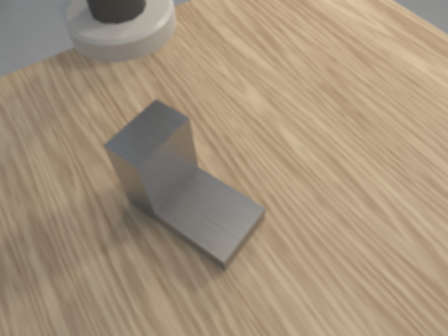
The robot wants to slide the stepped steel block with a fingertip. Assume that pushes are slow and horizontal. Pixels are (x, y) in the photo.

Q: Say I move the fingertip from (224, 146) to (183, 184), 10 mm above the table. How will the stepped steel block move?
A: It slides along with almost no turn.
